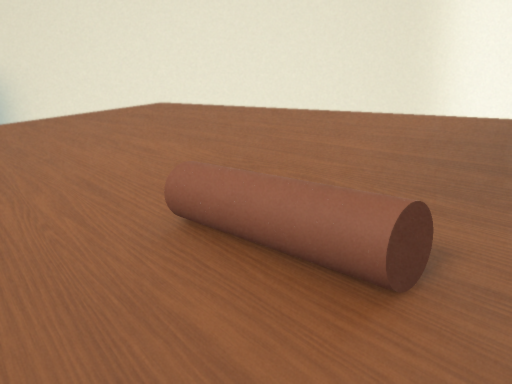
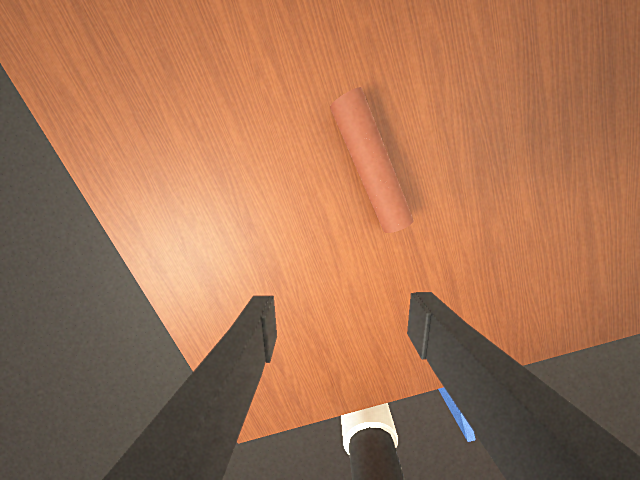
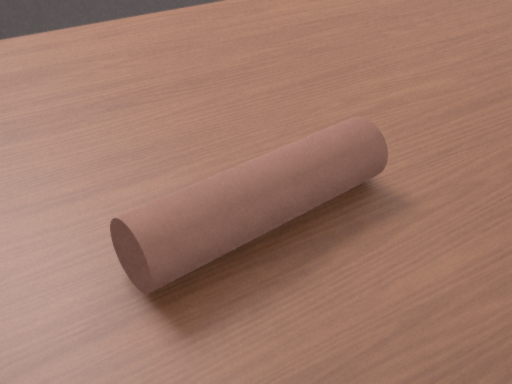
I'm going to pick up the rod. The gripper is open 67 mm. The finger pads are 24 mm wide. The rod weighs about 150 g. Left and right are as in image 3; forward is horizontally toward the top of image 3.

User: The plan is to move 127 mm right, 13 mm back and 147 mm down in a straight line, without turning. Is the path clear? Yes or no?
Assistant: Yes
